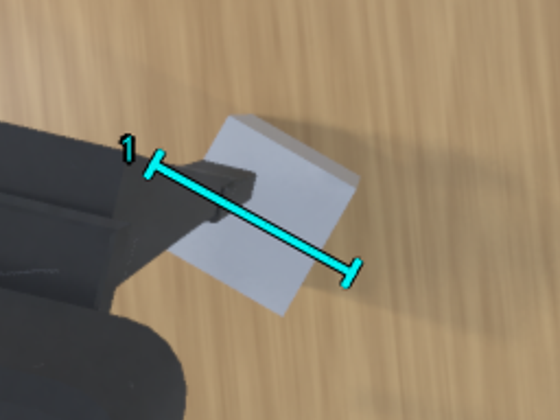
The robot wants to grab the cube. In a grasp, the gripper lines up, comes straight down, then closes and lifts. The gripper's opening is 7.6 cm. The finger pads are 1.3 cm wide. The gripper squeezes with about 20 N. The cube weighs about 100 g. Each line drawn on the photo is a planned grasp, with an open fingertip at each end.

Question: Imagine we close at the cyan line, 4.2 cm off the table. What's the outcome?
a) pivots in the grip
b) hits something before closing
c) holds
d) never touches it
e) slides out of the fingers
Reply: c
